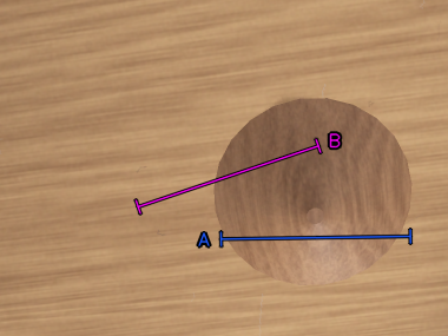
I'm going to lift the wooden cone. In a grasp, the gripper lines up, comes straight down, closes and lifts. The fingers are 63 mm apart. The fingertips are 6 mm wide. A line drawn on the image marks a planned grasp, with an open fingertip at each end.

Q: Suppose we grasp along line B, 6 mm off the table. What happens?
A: A finger hits the wooden cone on the way in.
